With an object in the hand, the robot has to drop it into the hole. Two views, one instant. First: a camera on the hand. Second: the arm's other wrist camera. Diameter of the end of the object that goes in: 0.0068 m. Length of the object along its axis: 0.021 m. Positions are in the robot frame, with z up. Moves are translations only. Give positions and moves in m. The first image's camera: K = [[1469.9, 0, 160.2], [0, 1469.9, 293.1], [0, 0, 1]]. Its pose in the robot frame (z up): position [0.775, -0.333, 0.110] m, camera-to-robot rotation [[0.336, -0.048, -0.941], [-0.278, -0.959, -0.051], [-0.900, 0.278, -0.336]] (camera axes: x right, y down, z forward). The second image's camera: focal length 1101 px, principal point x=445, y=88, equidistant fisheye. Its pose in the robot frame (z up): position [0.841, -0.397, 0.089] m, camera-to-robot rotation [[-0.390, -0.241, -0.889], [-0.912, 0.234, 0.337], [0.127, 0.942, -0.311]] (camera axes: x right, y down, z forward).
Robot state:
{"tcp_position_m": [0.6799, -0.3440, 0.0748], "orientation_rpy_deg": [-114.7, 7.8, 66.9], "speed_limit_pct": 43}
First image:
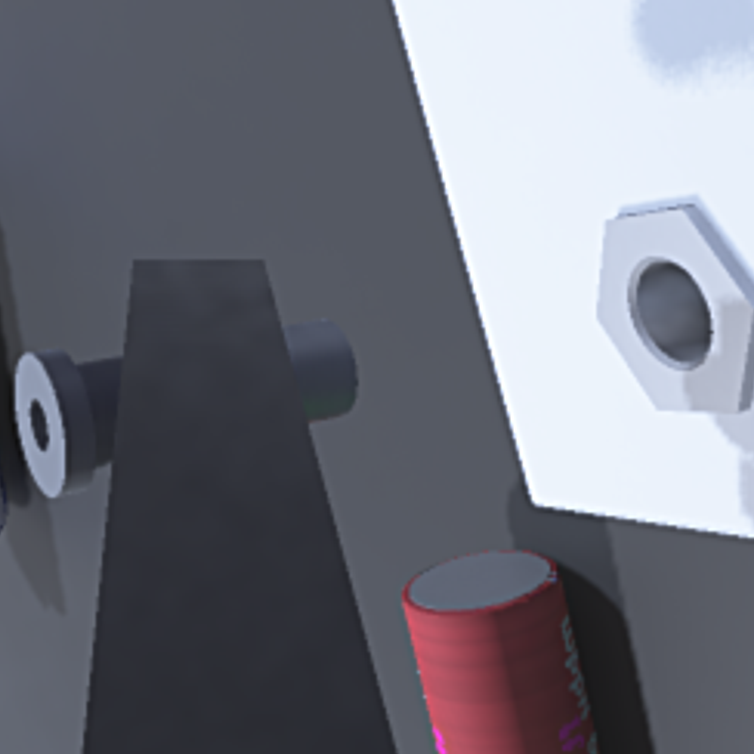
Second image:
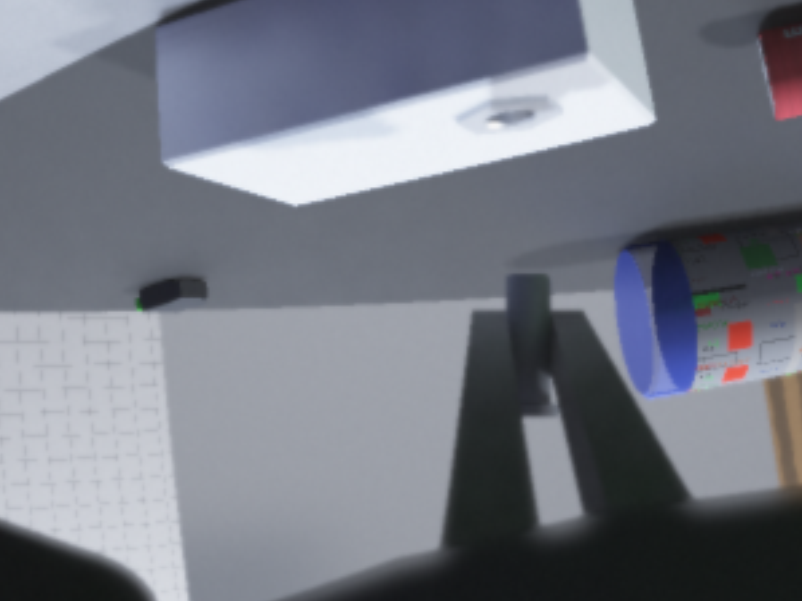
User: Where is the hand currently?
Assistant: [0.6799, -0.3440, 0.0748]
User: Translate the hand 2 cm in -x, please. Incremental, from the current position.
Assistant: [-0.0200, 0.0000, 0.0000]
